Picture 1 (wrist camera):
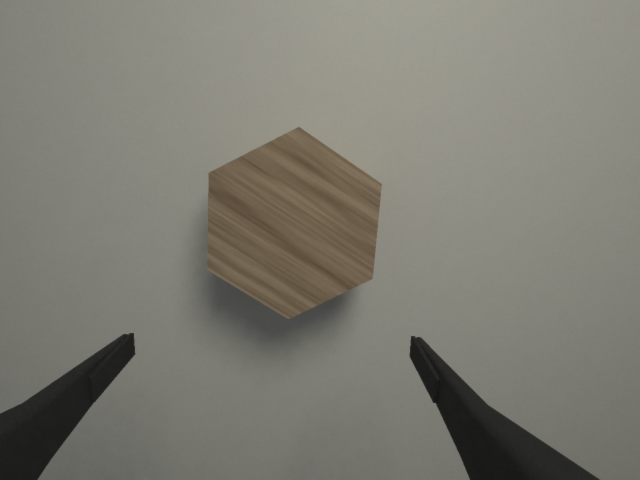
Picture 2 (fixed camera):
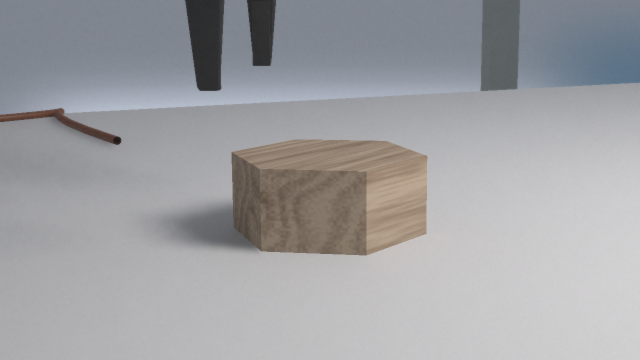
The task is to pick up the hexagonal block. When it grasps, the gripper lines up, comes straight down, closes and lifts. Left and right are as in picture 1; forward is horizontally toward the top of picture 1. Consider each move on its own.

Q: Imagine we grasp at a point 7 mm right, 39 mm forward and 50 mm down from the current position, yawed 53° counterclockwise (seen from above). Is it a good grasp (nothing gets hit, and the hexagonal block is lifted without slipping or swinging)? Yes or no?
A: Yes

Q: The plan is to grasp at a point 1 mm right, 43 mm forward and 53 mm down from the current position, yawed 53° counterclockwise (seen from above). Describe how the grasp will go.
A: It's held firmly, and lifts cleanly.

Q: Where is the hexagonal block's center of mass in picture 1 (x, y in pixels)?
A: [294, 221]

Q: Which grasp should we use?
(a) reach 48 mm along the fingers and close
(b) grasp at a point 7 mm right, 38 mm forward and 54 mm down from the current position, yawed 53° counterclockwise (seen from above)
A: (b)

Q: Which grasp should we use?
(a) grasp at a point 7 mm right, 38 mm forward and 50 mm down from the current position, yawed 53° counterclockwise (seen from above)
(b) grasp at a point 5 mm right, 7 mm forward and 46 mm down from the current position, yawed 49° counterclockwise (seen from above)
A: (a)

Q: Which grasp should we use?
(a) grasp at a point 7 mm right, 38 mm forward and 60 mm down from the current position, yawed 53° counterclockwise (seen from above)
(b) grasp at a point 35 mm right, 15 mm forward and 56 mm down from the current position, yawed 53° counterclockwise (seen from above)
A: (a)

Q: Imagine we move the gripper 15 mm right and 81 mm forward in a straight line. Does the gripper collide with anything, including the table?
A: No.

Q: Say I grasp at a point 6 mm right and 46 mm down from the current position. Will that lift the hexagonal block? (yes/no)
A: no

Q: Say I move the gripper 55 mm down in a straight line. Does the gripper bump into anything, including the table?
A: No.

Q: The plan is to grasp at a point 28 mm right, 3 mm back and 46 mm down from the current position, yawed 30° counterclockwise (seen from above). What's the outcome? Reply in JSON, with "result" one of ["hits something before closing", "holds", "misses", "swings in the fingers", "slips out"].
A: {"result": "misses"}

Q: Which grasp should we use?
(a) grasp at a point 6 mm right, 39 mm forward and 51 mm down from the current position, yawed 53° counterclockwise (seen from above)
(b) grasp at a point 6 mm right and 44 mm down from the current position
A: (a)

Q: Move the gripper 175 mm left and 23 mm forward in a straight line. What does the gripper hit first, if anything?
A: Nothing
